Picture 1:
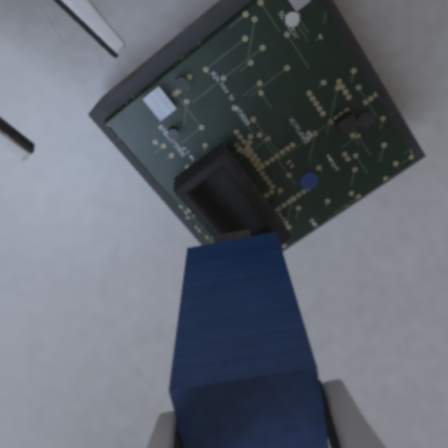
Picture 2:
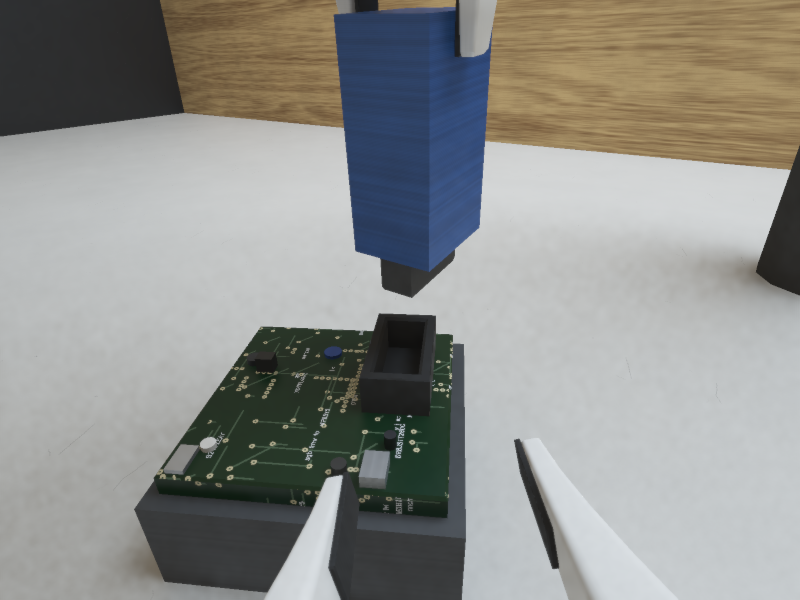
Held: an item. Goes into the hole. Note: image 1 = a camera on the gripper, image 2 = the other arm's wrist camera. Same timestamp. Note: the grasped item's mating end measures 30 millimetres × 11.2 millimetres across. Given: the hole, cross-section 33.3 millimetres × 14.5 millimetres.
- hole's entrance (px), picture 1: (233, 215)
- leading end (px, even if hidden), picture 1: (240, 272)
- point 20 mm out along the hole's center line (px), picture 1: (238, 240)
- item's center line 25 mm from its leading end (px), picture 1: (243, 311)
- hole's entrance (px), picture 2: (401, 342)
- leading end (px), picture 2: (420, 274)
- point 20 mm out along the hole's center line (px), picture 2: (400, 292)
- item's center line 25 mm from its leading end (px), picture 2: (419, 205)
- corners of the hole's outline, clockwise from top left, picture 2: (387, 318), (425, 319), (418, 372), (373, 370)
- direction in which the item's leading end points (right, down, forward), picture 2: [0.03, 0.84, 0.54]
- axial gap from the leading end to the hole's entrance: 22.6 mm
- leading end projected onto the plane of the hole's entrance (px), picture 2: (420, 330)
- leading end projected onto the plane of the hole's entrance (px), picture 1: (234, 241)
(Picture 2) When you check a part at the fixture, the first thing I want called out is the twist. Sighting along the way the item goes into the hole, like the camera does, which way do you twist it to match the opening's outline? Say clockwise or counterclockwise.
counterclockwise
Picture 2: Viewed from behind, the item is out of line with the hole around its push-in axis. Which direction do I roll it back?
Counterclockwise
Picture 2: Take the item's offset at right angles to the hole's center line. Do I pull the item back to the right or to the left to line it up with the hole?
left
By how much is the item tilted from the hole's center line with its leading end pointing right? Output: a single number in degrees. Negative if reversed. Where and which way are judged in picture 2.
0.6
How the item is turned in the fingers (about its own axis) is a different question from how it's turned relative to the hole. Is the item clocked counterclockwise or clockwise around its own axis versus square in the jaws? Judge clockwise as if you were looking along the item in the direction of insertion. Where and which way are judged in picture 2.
clockwise
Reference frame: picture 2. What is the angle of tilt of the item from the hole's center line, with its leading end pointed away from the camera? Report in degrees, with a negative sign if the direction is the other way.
4.8
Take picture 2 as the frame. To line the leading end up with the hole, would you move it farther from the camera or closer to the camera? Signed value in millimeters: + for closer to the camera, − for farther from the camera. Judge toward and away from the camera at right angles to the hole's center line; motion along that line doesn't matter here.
8.0
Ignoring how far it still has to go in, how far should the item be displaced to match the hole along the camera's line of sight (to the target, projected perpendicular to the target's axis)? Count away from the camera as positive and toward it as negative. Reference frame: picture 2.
-8.0 mm
